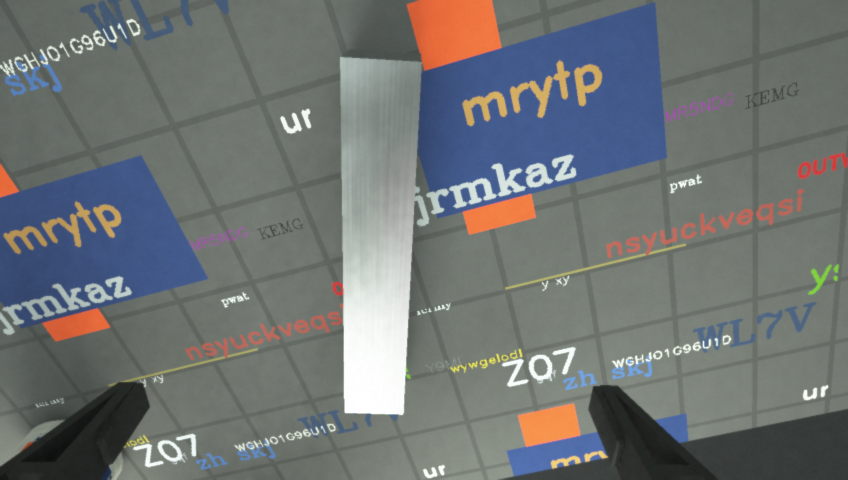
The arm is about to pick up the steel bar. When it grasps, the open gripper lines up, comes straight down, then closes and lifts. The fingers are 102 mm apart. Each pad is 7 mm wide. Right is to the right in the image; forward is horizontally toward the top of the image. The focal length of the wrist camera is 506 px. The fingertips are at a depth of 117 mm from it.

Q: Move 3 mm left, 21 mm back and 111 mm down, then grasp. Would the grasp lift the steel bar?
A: Yes.
